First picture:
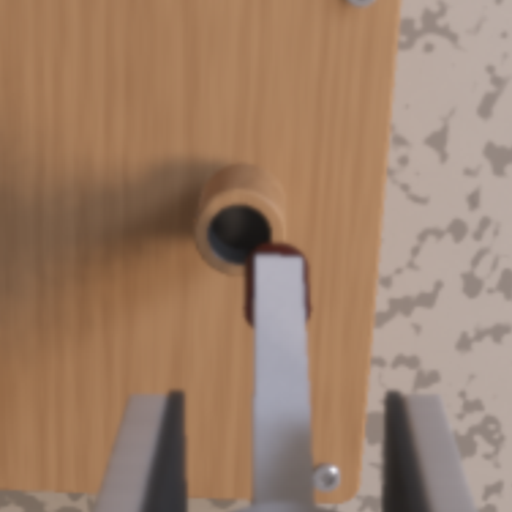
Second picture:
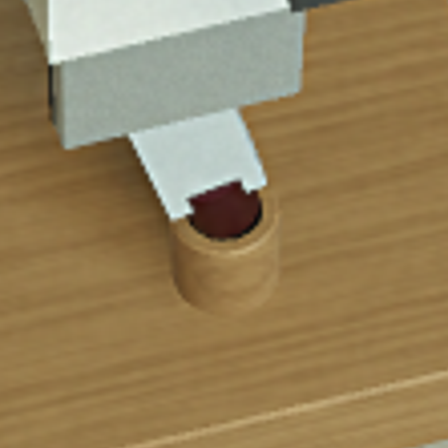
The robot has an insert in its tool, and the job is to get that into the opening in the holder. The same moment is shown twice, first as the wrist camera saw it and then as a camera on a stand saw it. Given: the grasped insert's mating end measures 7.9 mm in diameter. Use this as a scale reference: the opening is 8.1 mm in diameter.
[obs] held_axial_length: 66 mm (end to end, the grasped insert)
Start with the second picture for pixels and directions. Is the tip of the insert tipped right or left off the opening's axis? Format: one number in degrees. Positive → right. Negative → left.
13
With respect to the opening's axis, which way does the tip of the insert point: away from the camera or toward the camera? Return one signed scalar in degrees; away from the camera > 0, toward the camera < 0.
5
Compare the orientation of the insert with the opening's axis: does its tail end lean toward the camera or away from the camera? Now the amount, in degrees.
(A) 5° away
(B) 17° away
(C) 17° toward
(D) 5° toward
D
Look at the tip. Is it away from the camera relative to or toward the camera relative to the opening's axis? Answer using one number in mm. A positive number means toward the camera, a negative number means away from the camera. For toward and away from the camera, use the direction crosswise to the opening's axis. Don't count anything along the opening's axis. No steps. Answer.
5.0
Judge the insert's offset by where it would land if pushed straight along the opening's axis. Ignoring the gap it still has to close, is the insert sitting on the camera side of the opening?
Yes
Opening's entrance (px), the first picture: [239, 234]
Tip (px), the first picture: [276, 267]
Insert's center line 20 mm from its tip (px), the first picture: [278, 382]
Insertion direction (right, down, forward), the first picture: [0.00, -0.31, 0.95]
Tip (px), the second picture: [224, 207]
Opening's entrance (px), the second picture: [224, 209]
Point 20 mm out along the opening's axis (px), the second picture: [221, 96]
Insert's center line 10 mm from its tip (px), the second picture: [202, 159]
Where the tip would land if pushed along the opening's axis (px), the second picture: [225, 246]
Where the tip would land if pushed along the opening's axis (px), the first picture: [276, 244]
